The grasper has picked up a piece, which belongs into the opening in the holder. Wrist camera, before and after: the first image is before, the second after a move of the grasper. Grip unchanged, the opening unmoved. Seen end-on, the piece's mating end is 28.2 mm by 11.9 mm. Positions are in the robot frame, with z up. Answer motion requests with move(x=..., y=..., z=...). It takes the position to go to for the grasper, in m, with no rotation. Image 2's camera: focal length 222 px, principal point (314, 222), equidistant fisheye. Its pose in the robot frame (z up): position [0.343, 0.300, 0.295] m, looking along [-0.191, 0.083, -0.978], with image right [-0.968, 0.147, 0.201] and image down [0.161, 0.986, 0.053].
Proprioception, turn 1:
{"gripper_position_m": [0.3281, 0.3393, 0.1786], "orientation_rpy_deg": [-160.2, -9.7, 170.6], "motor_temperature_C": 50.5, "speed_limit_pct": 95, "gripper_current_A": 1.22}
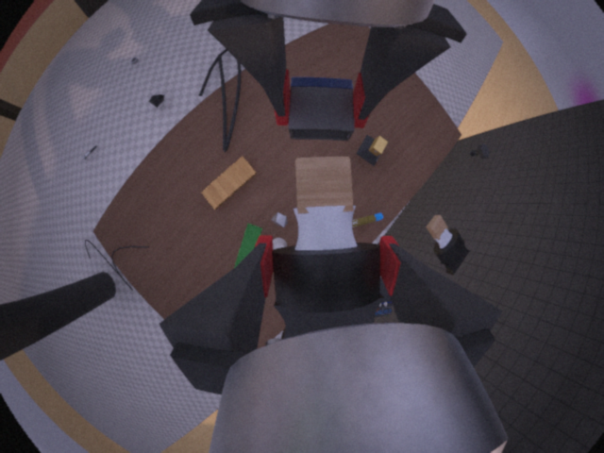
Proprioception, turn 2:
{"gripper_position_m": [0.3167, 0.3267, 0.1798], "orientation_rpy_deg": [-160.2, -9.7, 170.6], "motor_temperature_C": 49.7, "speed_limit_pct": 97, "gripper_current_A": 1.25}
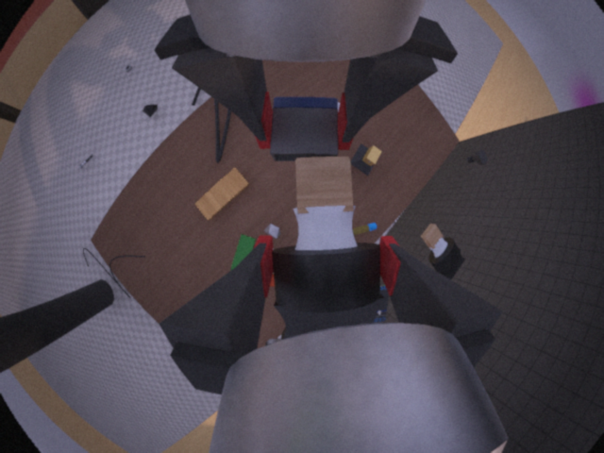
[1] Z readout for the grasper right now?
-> 0.1798
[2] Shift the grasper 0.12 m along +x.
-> move(x=0.4367, y=0.3267, z=0.1798)
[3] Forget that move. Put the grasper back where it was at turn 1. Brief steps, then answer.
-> Now at [0.3167, 0.3267, 0.1798]
Move by [0.0114, 0.0126, -0.0012]
x: 0.3167 + 0.0114 = 0.3281
y: 0.3267 + 0.0126 = 0.3393
z: 0.1798 - 0.0012 = 0.1786
So: move(x=0.3281, y=0.3393, z=0.1786)
